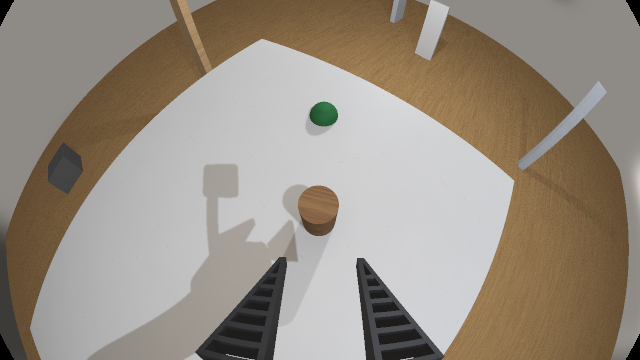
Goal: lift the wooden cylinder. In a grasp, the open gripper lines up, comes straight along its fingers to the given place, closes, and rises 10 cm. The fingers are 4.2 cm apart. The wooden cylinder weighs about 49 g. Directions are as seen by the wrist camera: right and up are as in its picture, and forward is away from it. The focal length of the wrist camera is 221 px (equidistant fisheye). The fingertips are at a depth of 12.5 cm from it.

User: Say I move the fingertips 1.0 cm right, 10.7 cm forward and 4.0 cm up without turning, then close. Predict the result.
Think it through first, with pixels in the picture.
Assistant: Open fingertips: (310, 188) and (349, 189)
Their height above the table: 5.7 cm
Way in: a finger hits the wooden cylinder at (309, 196).
Answer: A finger hits the wooden cylinder on the way in.
